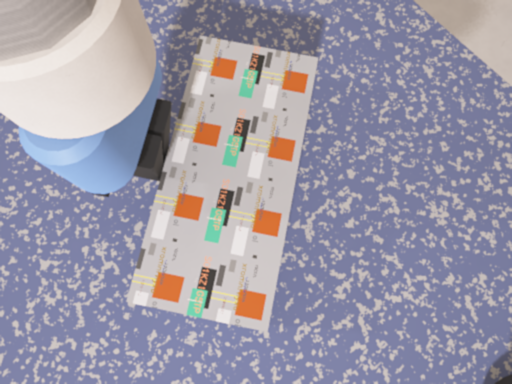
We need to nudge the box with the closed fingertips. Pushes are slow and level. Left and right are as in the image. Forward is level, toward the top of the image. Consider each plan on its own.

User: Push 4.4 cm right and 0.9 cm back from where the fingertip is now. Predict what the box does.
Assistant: It slides along with almost no turn.

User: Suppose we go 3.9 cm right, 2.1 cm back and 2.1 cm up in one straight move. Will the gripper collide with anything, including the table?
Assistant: Yes.

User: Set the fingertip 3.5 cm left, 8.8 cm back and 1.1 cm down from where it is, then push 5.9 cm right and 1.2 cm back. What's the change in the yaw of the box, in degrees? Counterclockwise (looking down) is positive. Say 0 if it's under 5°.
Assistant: 18
